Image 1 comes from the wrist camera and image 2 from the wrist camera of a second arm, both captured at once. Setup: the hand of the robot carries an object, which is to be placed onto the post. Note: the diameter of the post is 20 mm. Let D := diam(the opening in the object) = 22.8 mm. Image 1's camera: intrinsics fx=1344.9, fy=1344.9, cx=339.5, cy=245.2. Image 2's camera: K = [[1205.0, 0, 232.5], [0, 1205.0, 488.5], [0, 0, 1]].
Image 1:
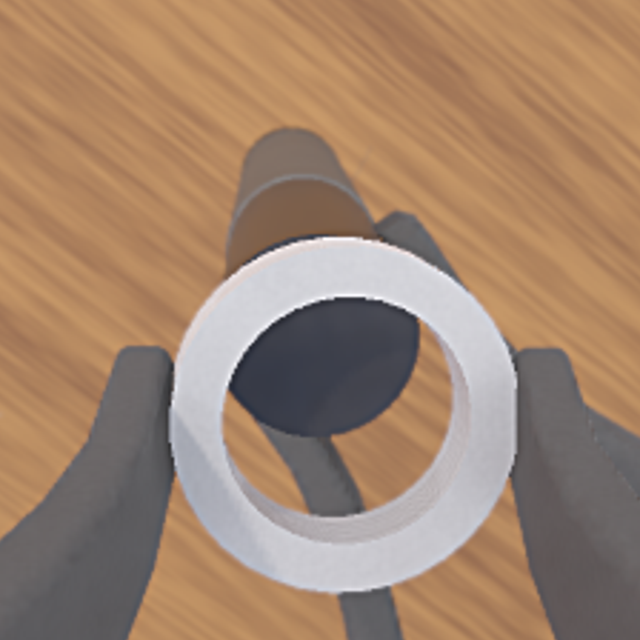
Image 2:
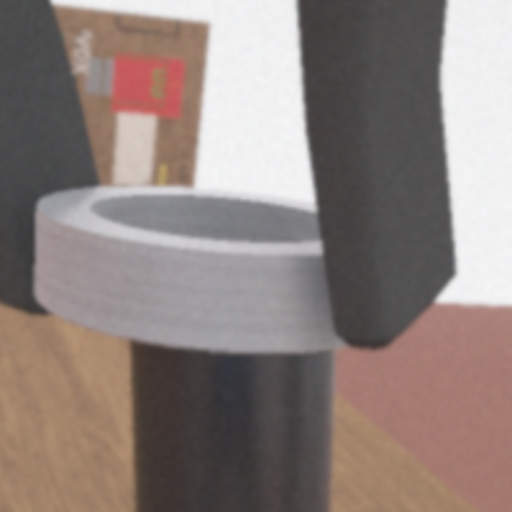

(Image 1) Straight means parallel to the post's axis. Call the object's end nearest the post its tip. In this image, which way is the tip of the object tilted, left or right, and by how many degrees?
Left, 4 degrees
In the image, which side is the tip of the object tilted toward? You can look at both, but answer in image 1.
Left
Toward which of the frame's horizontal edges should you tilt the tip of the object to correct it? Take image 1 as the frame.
Toward the top edge
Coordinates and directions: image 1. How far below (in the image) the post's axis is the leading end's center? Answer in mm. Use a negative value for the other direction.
6
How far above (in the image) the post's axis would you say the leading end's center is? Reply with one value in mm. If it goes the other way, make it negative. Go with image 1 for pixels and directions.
-6
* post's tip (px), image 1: (316,337)
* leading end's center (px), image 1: (336,401)
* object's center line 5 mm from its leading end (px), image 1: (343,414)
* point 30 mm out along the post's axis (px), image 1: (330,424)
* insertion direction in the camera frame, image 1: [-0.05, -0.15, 0.99]
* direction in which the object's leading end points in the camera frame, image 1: [-0.13, -0.11, 0.99]
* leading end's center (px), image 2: (212,304)
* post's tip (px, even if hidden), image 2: (232,306)
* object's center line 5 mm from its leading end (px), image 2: (216,249)
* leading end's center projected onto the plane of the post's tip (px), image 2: (212,321)
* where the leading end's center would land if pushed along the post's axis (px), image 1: (336,397)
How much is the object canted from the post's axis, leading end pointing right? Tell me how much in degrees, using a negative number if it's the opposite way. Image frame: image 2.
-5
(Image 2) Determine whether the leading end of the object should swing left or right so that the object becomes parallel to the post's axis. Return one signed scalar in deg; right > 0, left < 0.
5
